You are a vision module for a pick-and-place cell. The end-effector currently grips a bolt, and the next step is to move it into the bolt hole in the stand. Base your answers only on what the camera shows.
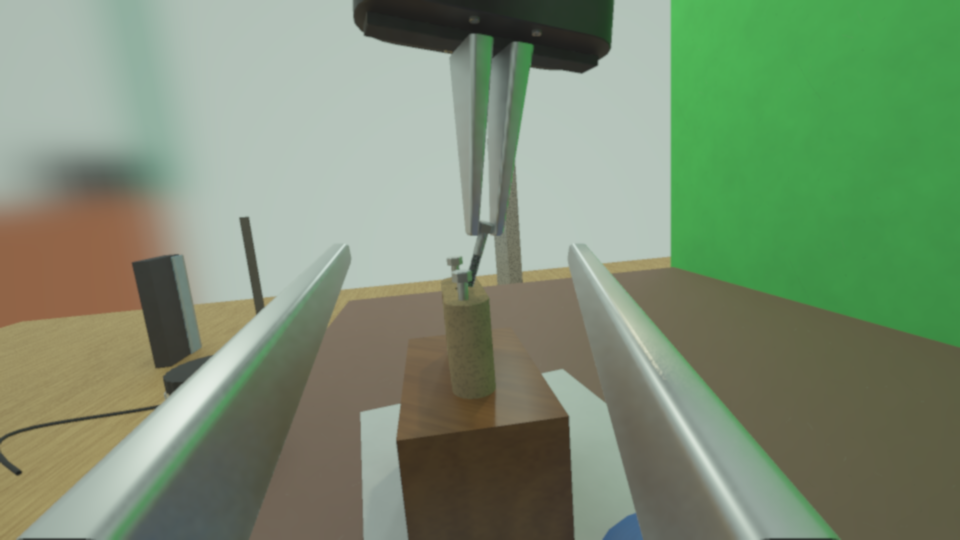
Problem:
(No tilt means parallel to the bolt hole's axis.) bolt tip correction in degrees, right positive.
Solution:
20
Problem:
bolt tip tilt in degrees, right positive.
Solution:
-20
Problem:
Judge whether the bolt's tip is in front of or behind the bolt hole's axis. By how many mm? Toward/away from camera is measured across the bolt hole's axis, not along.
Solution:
Can't tell exactly from this view: somewhere between 10.0 mm in front and 2.0 mm behind. I'd look again from closer, or from another side.
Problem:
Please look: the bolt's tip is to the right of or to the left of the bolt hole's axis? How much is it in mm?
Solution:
5.5 mm right
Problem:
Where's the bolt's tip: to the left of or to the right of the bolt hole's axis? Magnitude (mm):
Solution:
5.5 mm right
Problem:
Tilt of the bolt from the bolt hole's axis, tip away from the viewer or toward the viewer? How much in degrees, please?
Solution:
5° away
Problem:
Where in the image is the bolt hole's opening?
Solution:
(459, 288)
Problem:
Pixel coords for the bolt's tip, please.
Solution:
(468, 285)
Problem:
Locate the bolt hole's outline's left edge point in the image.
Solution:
(454, 288)
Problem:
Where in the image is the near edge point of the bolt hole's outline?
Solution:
(459, 289)
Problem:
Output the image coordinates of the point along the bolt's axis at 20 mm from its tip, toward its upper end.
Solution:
(477, 253)
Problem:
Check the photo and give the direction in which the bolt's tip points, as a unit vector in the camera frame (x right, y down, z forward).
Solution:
[-0.26, 0.94, 0.23]
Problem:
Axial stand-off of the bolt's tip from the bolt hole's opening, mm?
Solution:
2.6 mm
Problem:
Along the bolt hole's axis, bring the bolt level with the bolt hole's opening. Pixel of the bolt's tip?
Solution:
(469, 290)
